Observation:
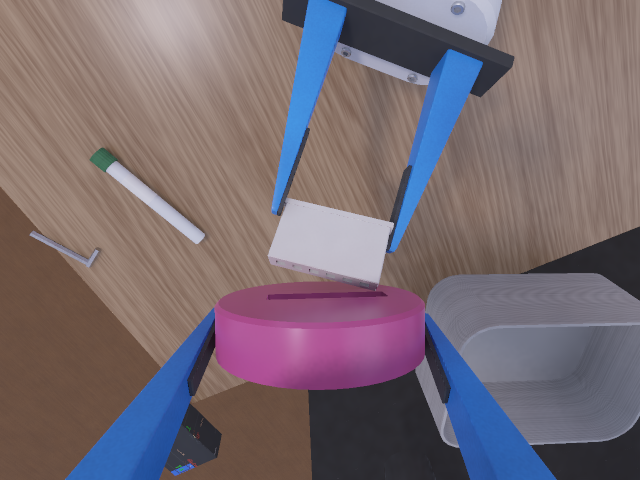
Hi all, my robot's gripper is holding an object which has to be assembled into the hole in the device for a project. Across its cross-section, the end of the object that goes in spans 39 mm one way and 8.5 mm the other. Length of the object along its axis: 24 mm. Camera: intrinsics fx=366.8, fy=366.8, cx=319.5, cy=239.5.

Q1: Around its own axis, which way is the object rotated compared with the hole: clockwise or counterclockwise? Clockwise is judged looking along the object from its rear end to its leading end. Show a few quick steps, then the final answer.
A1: Across its leading end, its midline runs from (268, 260) to (377, 287)
Matched to the hole, that would run from (268, 257) to (375, 290)
So it's rolled about 8° clockwise
Answer: Clockwise
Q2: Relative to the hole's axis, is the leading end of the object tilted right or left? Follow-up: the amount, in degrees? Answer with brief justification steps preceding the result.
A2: Leading end at (322, 273)
20 mm back along its center line: (336, 224)
If it were straight, that would be at (321, 216)
The difference has a component of 14.8 px right
At about 2.8 px/mm, that's 14.8 / 2.8 = 5.3 mm
Its rear end leans asin(5.3 / 20) = 15° that way, so its leading end points left
Answer: 15° left
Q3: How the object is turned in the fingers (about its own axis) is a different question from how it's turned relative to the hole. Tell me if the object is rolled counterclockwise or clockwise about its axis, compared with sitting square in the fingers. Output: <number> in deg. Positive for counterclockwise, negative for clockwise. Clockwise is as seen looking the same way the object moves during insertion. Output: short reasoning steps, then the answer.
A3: Across its leading end, its midline runs from (268, 260) to (377, 287)
Square in the fingers, that would run from (268, 255) to (374, 291)
So it's rolled about 12° clockwise
Answer: -12
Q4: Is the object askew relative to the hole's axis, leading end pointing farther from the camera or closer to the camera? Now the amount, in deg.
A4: 28° closer
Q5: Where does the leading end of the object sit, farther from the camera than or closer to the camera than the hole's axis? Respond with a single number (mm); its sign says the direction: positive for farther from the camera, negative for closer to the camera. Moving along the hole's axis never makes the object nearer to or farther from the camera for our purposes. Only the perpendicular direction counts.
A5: +5.2
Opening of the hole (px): (327, 295)
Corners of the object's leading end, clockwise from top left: (267, 255), (379, 284), (375, 291), (269, 264)
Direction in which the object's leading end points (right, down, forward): [-0.26, 0.87, -0.41]
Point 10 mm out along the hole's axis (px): (326, 265)
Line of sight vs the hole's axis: 79°
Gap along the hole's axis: 6.5 mm
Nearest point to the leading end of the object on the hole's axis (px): (326, 275)
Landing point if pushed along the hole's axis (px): (322, 292)
